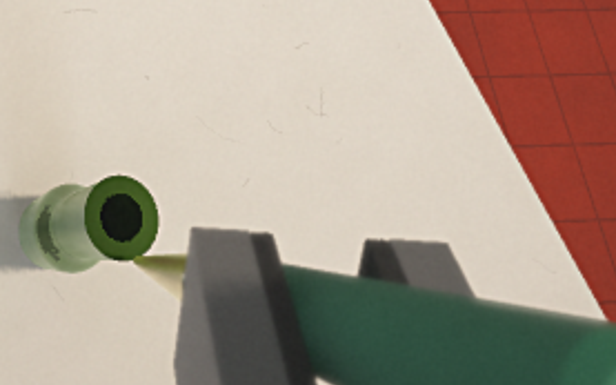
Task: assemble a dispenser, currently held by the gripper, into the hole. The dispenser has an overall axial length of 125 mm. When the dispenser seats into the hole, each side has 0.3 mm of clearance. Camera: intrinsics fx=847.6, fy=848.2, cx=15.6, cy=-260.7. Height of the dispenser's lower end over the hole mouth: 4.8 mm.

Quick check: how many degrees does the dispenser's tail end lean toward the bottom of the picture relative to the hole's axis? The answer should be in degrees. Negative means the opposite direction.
+2

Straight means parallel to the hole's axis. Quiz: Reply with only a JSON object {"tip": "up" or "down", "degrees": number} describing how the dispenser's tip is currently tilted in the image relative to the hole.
{"tip": "up", "degrees": 2}

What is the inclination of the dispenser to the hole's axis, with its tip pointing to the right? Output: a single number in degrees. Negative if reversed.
+1

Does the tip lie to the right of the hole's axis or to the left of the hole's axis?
right

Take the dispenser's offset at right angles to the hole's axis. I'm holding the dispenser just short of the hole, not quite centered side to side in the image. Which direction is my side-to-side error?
Rightward.

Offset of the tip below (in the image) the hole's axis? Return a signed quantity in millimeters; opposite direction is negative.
+6.5

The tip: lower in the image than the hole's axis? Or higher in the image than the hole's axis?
lower

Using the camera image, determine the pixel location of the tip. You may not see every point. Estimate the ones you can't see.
[136, 261]

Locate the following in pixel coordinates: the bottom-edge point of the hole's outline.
[122, 242]

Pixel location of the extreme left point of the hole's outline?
[100, 217]

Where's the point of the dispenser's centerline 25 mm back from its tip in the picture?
[165, 270]

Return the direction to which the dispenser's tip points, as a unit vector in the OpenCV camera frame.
[-0.04, 0.48, 0.87]

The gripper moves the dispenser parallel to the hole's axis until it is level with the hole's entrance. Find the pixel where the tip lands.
[132, 260]
